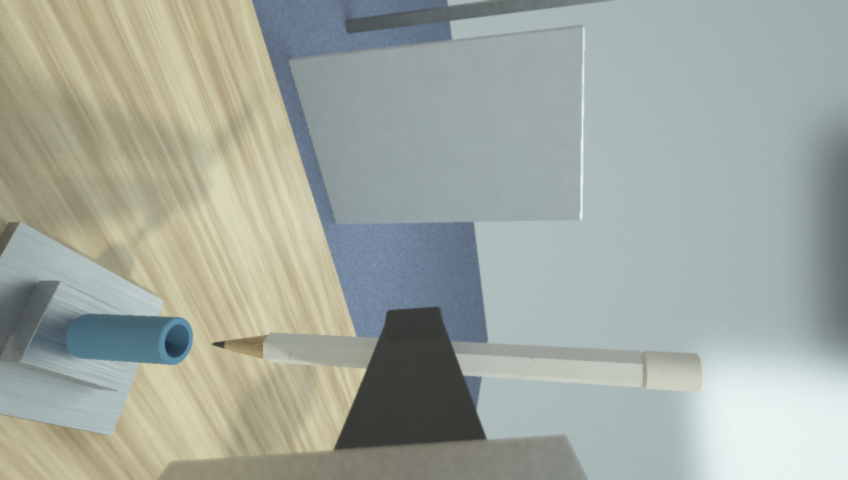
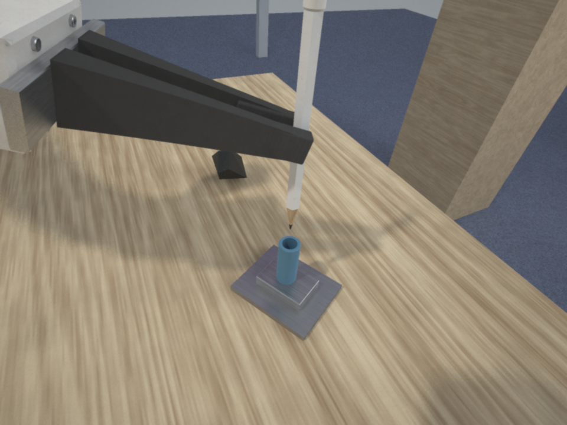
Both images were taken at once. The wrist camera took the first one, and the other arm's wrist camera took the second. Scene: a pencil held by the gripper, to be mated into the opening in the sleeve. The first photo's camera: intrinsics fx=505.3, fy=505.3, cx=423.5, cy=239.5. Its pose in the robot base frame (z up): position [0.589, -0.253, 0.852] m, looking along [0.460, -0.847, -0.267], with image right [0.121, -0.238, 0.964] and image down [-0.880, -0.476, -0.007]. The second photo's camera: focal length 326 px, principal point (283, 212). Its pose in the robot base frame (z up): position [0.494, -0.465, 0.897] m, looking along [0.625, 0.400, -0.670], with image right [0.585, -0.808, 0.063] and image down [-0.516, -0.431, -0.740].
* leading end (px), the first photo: (213, 343)
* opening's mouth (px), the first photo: (177, 340)
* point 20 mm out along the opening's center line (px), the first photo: (230, 343)
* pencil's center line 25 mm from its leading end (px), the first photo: (283, 348)
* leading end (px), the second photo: (290, 228)
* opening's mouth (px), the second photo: (289, 243)
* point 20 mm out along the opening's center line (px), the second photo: (292, 222)
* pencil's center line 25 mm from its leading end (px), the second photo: (293, 199)
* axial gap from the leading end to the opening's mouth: 14 mm
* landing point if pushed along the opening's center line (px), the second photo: (288, 243)
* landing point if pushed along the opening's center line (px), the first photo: (175, 341)
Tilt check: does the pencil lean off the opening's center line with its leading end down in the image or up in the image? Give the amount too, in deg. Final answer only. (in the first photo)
0°
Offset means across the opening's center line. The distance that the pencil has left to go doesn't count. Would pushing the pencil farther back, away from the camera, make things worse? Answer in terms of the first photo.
No
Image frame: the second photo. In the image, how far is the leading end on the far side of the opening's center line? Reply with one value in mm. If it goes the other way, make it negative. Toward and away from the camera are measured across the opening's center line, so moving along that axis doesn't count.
0
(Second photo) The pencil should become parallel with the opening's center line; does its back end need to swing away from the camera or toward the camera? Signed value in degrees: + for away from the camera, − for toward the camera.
0
